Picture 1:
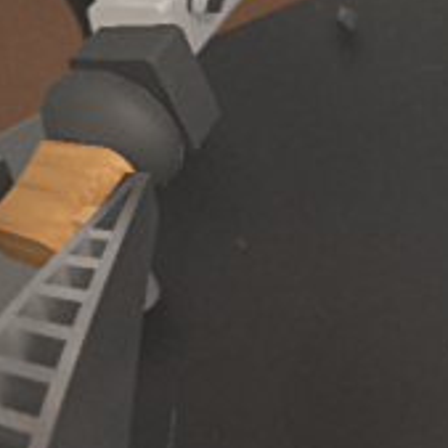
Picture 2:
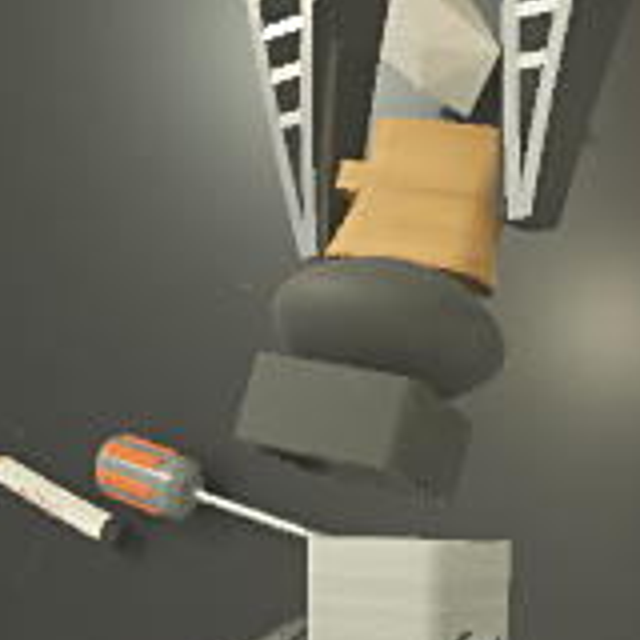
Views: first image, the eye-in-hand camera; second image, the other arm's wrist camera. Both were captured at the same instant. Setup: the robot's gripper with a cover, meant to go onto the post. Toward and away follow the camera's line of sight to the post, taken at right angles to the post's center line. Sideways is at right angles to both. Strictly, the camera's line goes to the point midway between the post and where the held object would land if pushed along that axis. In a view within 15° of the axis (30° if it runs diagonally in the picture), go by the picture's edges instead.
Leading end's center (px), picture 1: [158, 70]
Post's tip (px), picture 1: [131, 45]
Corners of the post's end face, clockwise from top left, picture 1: [86, 5], [161, 7], [177, 85], [105, 79]
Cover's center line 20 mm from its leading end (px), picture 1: [105, 137]
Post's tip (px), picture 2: [411, 539]
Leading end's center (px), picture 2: [347, 473]
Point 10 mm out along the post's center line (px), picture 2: [416, 457]
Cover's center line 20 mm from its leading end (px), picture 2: [390, 324]
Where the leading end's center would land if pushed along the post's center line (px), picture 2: [343, 536]
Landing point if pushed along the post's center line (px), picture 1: [175, 51]

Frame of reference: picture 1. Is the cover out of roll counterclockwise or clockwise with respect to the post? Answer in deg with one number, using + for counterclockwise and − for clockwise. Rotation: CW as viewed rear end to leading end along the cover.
10

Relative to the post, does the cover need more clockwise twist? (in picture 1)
Yes.

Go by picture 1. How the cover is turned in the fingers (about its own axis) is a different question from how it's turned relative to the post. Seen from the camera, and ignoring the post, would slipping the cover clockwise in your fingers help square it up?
Yes

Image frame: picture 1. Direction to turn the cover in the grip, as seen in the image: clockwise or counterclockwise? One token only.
clockwise

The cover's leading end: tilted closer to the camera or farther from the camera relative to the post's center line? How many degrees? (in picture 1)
12 degrees closer

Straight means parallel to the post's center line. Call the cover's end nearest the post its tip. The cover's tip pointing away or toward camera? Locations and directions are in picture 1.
toward

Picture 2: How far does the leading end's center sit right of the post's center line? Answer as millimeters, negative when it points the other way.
-8.8

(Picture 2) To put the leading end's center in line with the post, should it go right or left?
Right

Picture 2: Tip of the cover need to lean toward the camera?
No
